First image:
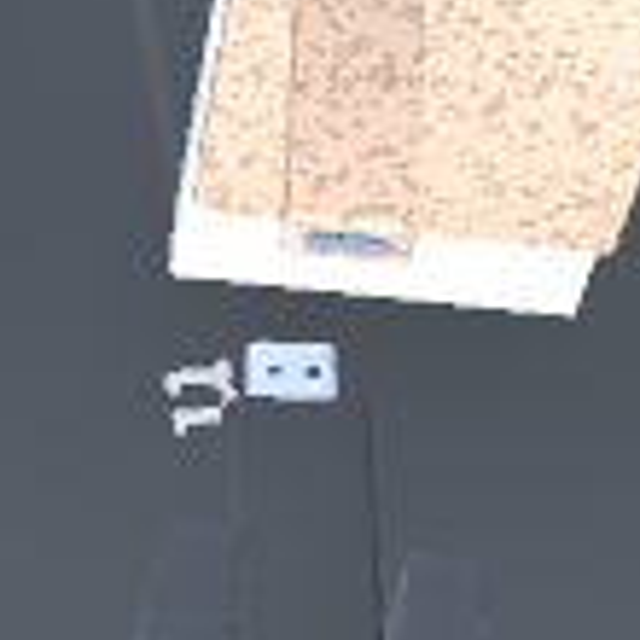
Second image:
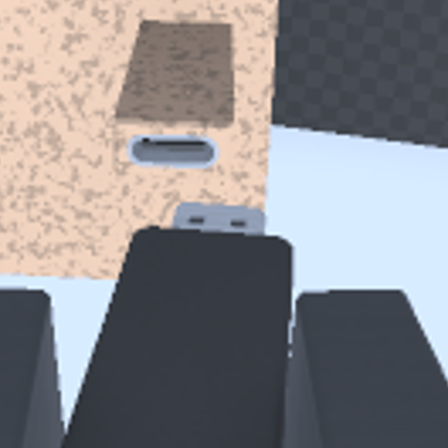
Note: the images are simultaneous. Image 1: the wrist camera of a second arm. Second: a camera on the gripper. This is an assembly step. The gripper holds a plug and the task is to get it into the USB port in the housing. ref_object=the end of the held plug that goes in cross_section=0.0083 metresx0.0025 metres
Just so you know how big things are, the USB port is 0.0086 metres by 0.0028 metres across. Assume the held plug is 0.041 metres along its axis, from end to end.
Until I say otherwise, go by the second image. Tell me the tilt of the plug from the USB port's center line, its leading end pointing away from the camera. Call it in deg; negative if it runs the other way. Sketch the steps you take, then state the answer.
Leading end at (220, 214)
20 mm back along its center line: (193, 357)
If it were straight, that would be at (217, 360)
The difference has a component of 1.2 px towards the camera
At about 10.32 px/mm, that's 1.2 / 10.32 = 0.1 mm
Its back end leans asin(0.1 / 20) = 0° that way
Answer: 0
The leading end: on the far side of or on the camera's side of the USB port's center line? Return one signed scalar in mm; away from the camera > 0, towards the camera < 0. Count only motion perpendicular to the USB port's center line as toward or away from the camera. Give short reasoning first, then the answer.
The second image: leading end at (220, 214), USB port at (172, 151)
The first image: leading end at (290, 348), USB port at (349, 243)
Let g be the gap along the axis, d the offset away from the second image's camera, and s the offset to the right in the second image
s ≈ 5.1 mm
In the second image it looks 5.2 mm out along the axis: 0.47 g + 0.88 d - 0.05 s = 5.2
In the first image it looks 9.9 mm out along the axis: 0.82 g - 0.56 d - 0.1 s = 9.9
Solving: g = 12.4 mm, d = -0.4 mm
Answer: -0.4
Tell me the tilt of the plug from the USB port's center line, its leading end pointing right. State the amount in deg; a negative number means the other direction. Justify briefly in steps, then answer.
Leading end at (220, 214)
20 mm back along its center line: (193, 357)
If it were straight, that would be at (217, 360)
The difference has a component of 23.8 px left
At about 13.98 px/mm, that's 23.8 / 13.98 = 1.7 mm
Its back end leans asin(1.7 / 20) = 5° that way, so its leading end points right
Answer: 5
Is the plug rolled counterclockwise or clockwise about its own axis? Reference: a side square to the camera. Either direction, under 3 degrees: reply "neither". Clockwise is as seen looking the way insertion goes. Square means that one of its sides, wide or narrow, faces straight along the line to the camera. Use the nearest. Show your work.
Across its leading end, its midline runs from (176, 211) to (265, 218)
Square to the camera, that would run from (176, 206) to (265, 222)
So it's rolled about 7° counterclockwise
Answer: Counterclockwise
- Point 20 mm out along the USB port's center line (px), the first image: (341, 422)
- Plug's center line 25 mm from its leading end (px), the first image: (301, 585)
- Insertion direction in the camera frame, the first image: [0.08, -0.87, 0.49]
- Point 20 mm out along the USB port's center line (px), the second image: (158, 262)
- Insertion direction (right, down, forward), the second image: [0.05, -0.47, 0.88]
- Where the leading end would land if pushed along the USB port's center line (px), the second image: (222, 151)
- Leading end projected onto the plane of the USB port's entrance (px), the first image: (295, 238)
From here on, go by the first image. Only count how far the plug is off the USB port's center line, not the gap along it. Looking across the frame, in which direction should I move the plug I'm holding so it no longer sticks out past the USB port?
To the right.
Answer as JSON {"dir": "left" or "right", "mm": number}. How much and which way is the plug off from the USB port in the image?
{"dir": "left", "mm": 5.1}
